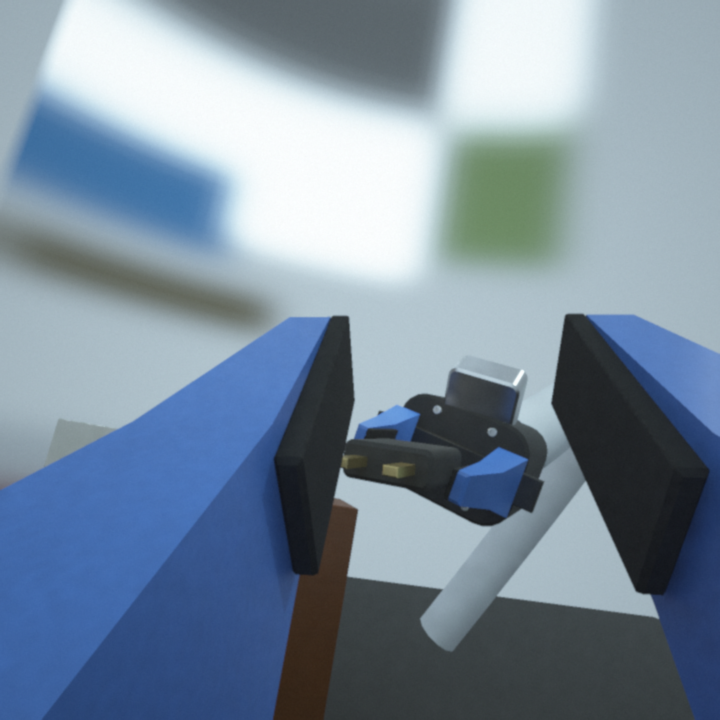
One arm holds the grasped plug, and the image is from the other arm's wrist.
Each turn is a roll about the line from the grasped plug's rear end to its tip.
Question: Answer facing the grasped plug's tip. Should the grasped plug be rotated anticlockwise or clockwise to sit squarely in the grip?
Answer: Clockwise
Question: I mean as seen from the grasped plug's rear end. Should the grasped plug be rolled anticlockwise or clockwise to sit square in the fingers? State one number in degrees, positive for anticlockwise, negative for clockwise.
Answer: +16
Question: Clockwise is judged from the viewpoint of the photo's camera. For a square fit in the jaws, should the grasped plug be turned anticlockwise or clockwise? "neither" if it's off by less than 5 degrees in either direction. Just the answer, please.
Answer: Clockwise
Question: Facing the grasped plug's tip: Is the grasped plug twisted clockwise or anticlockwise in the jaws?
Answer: Anticlockwise
